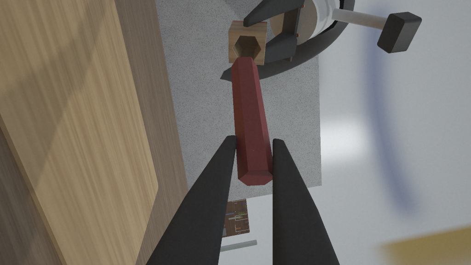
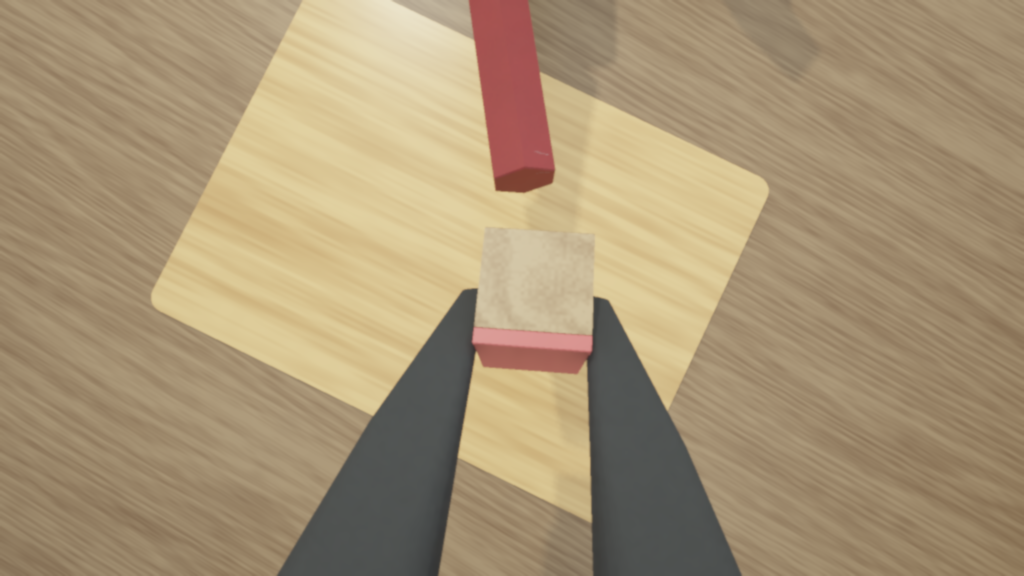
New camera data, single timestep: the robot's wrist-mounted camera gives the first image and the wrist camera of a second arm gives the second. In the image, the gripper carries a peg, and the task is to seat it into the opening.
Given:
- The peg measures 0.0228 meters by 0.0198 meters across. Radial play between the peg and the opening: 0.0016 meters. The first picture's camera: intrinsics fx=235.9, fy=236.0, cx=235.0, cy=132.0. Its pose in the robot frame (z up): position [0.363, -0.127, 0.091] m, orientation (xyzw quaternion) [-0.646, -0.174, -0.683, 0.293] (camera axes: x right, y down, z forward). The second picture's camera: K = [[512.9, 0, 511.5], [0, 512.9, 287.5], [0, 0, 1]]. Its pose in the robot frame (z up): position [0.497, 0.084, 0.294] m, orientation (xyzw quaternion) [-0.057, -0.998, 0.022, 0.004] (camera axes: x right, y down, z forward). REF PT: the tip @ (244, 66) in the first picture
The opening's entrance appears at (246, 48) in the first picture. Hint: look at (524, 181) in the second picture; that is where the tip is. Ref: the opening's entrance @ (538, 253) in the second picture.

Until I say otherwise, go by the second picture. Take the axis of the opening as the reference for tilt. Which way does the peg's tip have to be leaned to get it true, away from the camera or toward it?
Toward
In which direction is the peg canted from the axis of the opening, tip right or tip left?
Right
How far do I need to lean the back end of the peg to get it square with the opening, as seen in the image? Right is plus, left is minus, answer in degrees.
12°
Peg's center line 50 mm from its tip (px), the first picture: (248, 108)
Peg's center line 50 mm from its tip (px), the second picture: (503, 44)
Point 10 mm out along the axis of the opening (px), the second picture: (540, 224)
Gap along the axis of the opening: 25.2 mm
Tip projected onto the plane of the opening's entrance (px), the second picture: (518, 252)
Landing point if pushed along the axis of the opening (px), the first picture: (246, 55)
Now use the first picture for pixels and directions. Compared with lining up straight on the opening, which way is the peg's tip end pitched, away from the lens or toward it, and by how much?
Toward the lens, 11°
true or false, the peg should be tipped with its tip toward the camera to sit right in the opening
false
